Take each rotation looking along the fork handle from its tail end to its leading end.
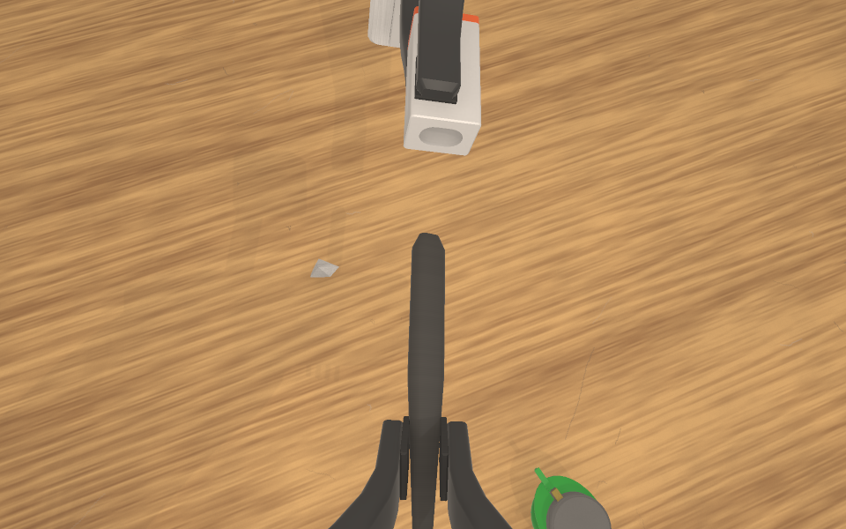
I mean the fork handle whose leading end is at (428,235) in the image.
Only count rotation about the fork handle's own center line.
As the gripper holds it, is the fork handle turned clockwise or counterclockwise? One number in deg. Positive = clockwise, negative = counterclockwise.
25
